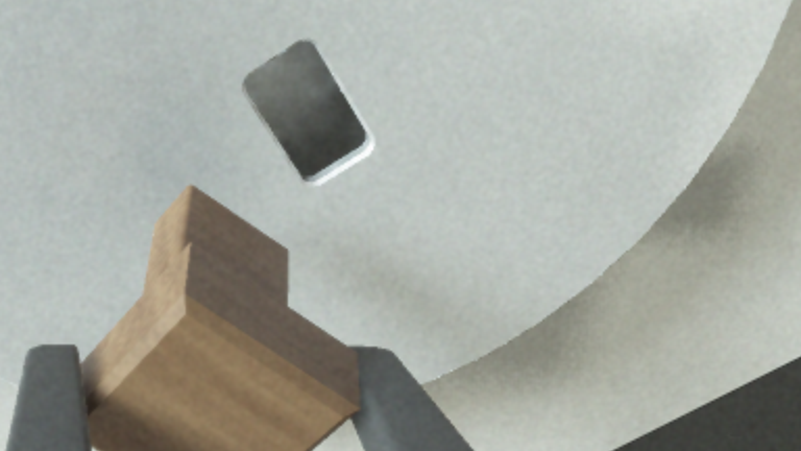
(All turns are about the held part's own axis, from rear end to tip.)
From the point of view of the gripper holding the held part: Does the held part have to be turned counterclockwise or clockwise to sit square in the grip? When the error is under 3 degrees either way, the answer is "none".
Counterclockwise
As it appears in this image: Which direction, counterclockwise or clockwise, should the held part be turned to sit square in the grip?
Counterclockwise
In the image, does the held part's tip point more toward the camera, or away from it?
Away
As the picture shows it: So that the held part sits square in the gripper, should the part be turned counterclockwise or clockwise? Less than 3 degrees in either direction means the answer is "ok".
Counterclockwise
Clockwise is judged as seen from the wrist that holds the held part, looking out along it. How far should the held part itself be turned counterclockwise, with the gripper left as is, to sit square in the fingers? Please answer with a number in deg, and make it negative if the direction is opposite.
+31
